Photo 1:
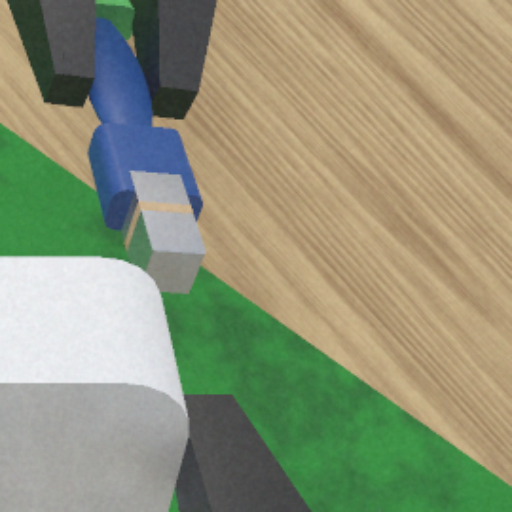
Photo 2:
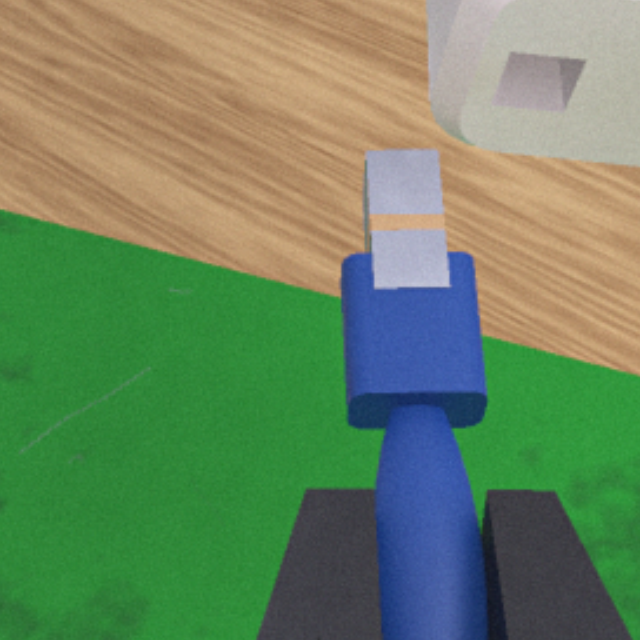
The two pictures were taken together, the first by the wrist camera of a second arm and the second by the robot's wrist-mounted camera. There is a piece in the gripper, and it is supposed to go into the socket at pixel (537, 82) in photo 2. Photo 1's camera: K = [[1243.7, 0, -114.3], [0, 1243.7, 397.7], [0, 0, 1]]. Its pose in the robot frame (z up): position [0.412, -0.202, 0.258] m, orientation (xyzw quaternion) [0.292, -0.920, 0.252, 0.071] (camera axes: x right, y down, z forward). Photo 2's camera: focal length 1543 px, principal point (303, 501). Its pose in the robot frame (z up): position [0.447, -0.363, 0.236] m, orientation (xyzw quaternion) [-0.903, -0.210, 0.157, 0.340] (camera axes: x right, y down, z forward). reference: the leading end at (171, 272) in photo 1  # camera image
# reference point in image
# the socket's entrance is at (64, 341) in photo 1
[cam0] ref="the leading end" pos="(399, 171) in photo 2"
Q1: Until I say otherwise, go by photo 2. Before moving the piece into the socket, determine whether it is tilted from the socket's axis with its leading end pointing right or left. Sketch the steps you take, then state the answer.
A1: Leading end at (399, 171)
30 mm back along its center line: (427, 547)
If it were straight, that would be at (409, 545)
The difference has a component of 17.3 px right
At about 15.7 px/mm, that's 17.3 / 15.7 = 1.1 mm
Its rear end leans asin(1.1 / 30) = 2° that way, so its leading end points left
=> left

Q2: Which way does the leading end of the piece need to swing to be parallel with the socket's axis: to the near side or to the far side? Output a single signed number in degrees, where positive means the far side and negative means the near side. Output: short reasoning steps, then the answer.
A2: If it were straight, the piece would be seen about 51° from end-on
It's seen about 52° from end-on
Its rear end leans 52 - 51 = 1° to the far side, so its leading end points to the near side
=> +1

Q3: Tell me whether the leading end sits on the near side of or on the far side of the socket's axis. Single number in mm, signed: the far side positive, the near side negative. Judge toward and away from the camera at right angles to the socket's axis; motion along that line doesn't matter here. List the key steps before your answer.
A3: Photo 2: leading end at (399, 171), socket at (537, 82)
Photo 1: leading end at (171, 272), socket at (64, 341)
Let g be the gap along the axis, d the offset away from photo 2's camera, and s the offset to the right in photo 2
s ≈ -10.6 mm
In photo 2 it looks 5.0 mm out along the axis: 0.75 g + 0.66 d + 0.04 s = 5.0
In photo 1 it looks 5.0 mm out along the axis: 0.71 g - 0.63 d + 0.33 s = 5.0
Solving: g = 9.6 mm, d = -2.7 mm
=> -2.7
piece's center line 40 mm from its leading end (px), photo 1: (103, 42)
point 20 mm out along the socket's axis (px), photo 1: (44, 199)
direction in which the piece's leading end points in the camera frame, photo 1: [0.04, 0.73, -0.68]
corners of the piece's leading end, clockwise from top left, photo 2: (365, 149), (437, 148), (431, 193), (361, 194)
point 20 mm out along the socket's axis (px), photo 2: (555, 301)
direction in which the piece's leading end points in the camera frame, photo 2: [-0.03, -0.89, 0.45]
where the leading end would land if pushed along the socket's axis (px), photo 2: (396, 71)
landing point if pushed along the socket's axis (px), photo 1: (188, 344)

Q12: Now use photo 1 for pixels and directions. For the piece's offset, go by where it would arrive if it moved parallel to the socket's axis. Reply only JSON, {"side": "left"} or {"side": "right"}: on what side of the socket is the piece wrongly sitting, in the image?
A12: {"side": "right"}

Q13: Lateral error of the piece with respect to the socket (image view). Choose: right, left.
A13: Right
